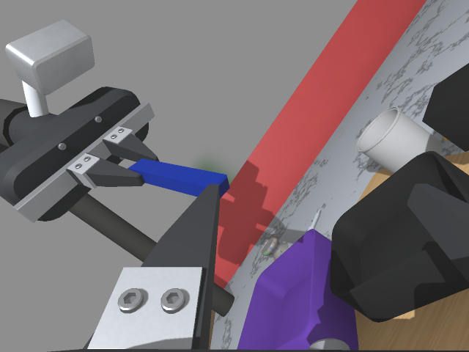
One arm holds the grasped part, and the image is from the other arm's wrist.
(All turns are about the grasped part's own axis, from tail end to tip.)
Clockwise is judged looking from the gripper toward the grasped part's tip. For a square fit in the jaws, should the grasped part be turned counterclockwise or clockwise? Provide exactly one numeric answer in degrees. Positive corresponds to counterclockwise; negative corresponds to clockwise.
-10.7
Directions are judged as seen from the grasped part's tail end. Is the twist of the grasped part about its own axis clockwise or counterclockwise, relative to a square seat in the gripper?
counterclockwise
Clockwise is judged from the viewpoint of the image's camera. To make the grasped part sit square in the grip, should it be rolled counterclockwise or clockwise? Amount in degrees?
counterclockwise, 10.7°
